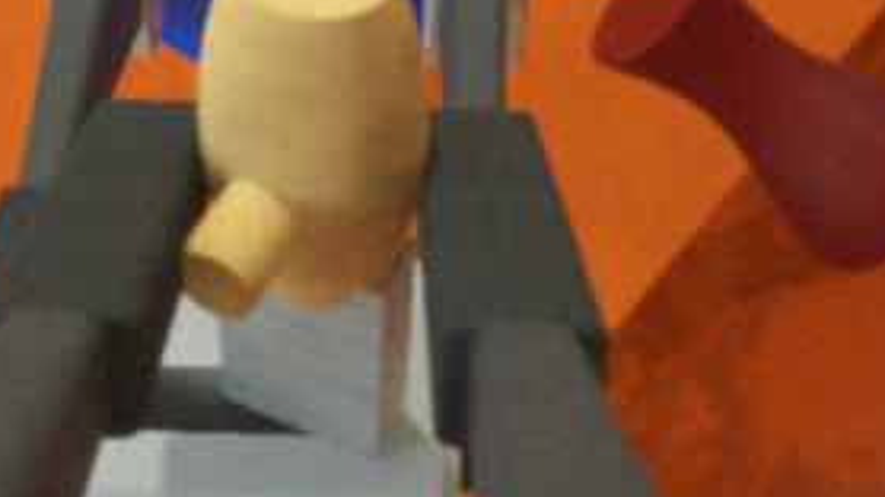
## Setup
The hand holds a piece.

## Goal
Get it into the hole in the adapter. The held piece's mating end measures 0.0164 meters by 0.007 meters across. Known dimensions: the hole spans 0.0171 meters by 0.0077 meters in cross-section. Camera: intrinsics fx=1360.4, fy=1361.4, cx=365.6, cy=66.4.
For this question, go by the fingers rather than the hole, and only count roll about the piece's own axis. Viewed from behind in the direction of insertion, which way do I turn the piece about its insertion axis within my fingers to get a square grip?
Anticlockwise
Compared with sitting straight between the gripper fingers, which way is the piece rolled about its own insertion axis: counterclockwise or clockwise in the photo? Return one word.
clockwise
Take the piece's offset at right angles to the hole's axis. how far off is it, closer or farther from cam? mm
closer, 1.1 mm
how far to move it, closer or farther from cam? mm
farther, 1.1 mm
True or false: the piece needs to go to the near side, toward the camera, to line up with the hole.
False
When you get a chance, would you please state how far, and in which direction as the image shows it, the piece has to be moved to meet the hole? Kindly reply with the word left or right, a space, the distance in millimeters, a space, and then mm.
left 8.6 mm
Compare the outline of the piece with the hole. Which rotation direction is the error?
Clockwise
